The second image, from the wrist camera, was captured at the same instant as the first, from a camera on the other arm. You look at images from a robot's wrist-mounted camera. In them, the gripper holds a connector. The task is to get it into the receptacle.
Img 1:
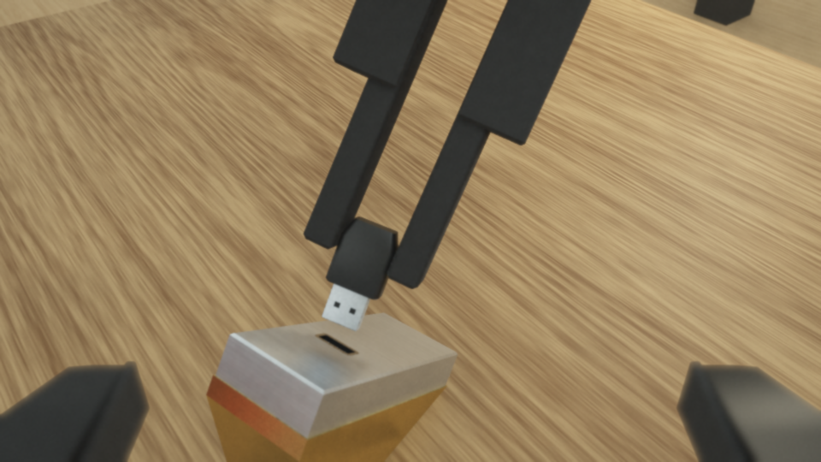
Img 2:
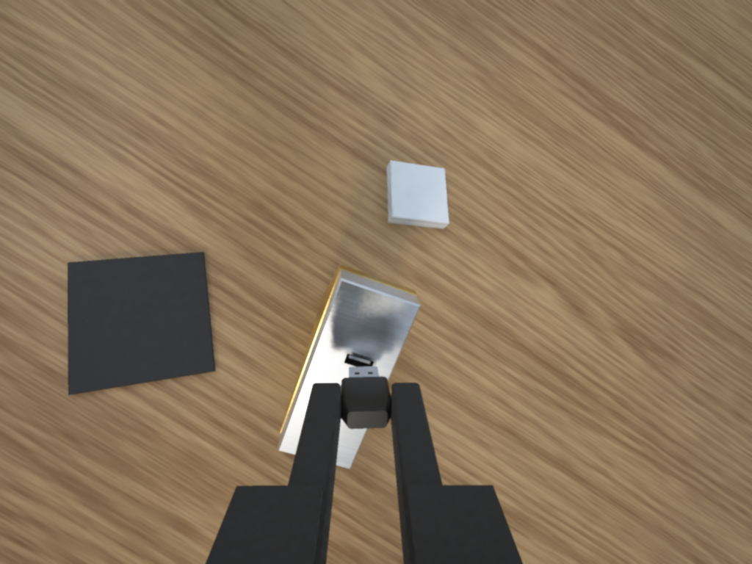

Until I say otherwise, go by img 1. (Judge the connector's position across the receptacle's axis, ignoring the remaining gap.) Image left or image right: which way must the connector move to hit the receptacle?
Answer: Image right
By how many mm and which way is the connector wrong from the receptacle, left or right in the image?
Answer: 1.3 mm left
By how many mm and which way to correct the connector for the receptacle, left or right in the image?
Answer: 1.3 mm right
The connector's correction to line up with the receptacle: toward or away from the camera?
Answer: Toward
